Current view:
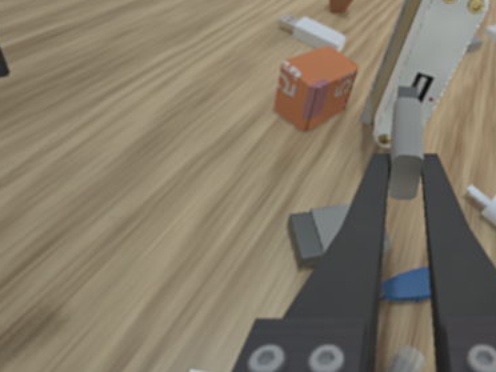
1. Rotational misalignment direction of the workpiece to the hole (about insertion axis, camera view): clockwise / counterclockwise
counterclockwise

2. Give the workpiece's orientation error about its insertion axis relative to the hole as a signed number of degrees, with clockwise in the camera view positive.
-15°

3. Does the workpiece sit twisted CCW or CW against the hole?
It sits twisted 15° CCW.

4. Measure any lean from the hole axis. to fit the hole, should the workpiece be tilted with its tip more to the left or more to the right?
left

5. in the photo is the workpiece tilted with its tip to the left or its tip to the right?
right

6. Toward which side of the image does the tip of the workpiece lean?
Right

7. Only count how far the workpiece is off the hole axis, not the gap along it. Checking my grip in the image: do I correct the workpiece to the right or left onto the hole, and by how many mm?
Right, 5.2 mm

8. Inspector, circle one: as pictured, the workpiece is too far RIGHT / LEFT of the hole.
Left

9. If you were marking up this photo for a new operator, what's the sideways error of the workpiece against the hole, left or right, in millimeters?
Left, 5.2 mm

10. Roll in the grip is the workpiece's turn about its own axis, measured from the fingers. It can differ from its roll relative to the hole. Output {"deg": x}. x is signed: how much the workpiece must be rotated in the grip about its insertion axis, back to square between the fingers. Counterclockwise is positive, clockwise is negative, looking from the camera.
{"deg": 6}

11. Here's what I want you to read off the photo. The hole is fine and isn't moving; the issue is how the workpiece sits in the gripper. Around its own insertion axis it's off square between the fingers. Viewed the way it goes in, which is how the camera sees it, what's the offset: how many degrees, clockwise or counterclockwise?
6 degrees clockwise

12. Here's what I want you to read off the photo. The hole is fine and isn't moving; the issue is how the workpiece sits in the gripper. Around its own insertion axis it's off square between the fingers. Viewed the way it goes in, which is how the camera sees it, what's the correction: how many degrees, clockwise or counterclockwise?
6 degrees counterclockwise

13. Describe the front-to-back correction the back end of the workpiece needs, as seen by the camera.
Leaning toward the camera

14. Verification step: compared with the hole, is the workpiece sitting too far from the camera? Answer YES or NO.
NO

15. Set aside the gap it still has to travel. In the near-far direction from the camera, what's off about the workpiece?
It's too near the camera.

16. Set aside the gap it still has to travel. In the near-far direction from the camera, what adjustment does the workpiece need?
Move it farther from the camera.
